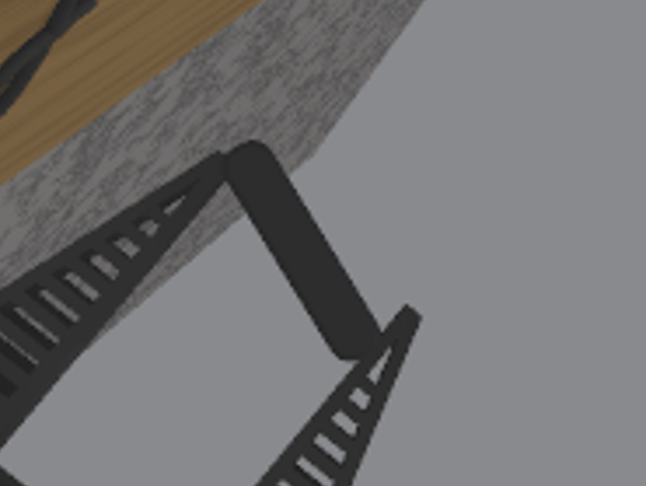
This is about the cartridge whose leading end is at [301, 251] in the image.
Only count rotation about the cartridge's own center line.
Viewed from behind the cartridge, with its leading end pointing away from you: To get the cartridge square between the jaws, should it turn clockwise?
yes
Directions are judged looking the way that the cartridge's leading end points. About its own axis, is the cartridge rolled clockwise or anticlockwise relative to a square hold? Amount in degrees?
anticlockwise, 19°
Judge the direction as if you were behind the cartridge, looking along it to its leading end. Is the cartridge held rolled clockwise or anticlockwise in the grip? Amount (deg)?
anticlockwise, 19°
